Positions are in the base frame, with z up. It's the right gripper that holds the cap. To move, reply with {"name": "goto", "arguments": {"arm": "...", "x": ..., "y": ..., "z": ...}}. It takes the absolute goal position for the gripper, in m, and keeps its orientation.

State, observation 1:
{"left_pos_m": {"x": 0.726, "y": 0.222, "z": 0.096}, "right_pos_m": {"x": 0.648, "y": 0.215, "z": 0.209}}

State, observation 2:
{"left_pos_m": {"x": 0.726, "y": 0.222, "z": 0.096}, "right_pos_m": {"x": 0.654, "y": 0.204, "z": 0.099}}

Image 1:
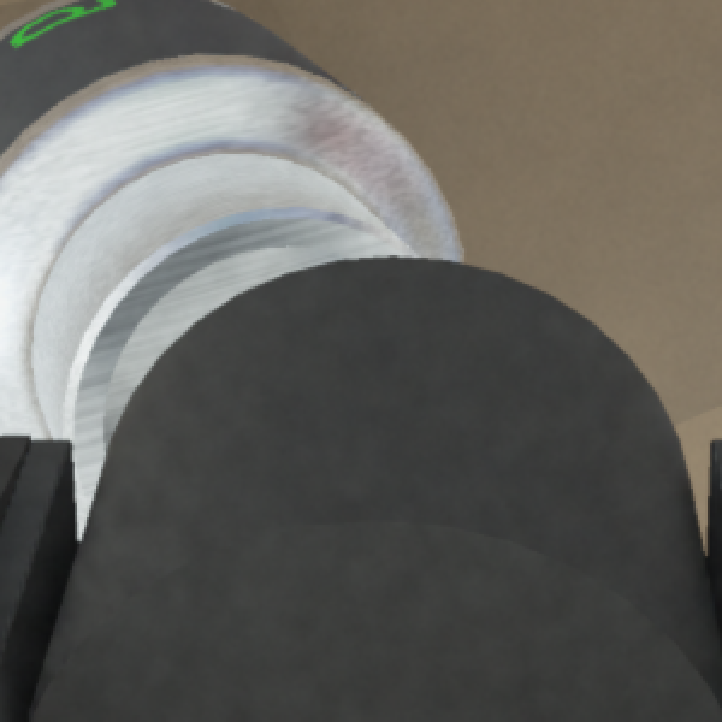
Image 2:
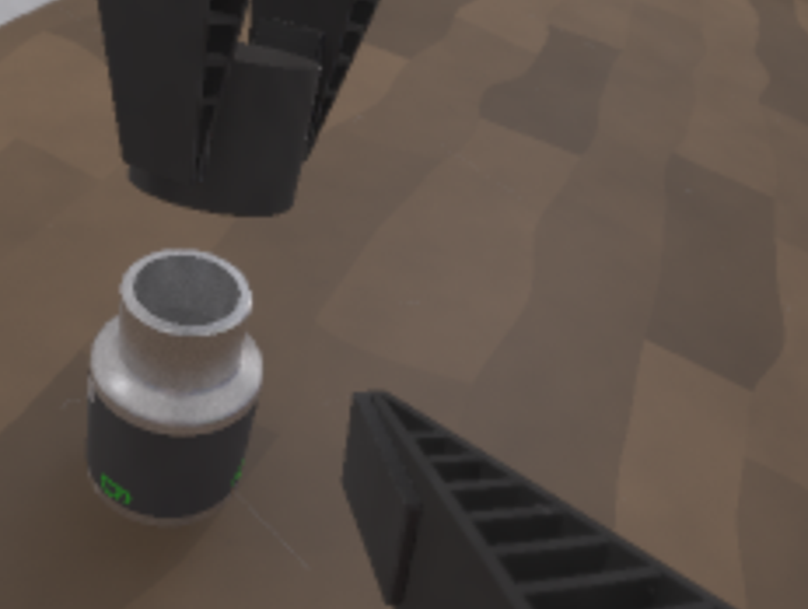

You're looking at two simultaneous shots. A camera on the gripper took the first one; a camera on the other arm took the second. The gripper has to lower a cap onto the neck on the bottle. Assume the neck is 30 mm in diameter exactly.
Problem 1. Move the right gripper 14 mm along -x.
{"name": "goto", "arguments": {"arm": "right", "x": 0.640, "y": 0.204, "z": 0.099}}
